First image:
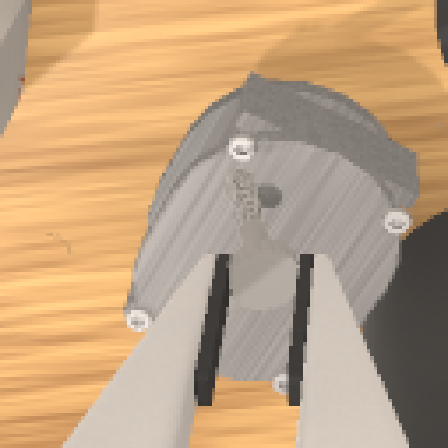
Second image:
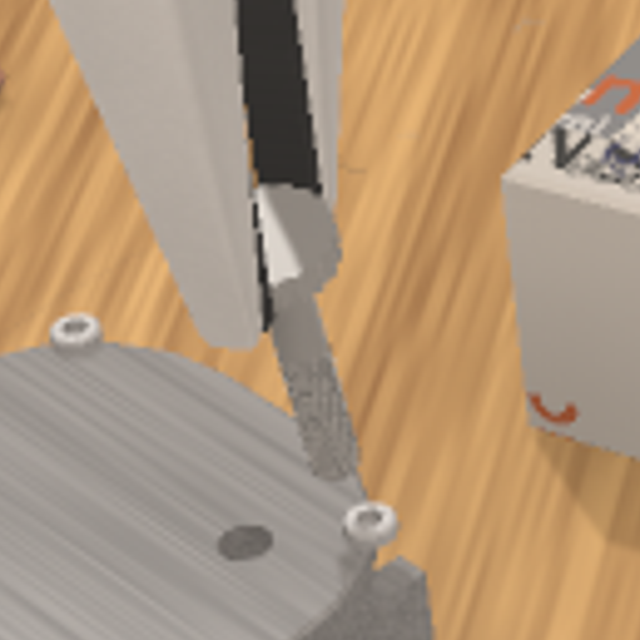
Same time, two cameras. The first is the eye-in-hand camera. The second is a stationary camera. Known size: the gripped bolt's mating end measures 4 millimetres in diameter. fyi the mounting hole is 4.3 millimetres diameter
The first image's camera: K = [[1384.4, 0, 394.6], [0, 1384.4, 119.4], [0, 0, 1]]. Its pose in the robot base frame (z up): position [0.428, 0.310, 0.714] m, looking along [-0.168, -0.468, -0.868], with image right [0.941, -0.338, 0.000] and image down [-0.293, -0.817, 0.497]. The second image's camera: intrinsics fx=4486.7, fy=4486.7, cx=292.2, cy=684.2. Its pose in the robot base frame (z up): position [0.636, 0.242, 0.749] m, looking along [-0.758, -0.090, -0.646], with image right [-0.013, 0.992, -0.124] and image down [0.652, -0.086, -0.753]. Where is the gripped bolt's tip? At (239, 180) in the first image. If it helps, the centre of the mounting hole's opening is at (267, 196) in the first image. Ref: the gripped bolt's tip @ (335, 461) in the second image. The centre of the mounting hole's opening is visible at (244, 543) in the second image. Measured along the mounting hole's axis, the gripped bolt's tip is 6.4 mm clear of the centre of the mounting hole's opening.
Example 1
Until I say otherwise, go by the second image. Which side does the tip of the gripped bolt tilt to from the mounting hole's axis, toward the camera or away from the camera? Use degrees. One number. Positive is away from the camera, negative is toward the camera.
12
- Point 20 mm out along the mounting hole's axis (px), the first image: (256, 274)
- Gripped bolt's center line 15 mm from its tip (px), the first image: (254, 236)
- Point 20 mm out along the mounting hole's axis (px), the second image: (209, 331)
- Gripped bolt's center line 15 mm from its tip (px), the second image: (297, 332)
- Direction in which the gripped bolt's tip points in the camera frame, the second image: [0.19, 0.58, 0.79]
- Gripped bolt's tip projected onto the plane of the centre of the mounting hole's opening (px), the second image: (345, 527)
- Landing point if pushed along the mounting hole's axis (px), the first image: (243, 157)
